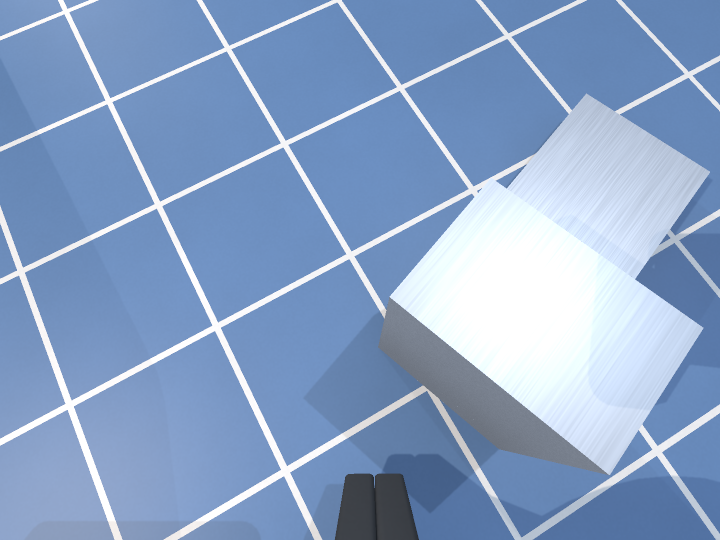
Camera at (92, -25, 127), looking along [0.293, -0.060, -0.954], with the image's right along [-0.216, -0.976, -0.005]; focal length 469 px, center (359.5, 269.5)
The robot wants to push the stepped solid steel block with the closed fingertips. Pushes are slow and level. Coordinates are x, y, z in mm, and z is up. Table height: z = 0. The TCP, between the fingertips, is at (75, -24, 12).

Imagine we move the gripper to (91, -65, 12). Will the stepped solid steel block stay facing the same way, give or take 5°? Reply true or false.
false
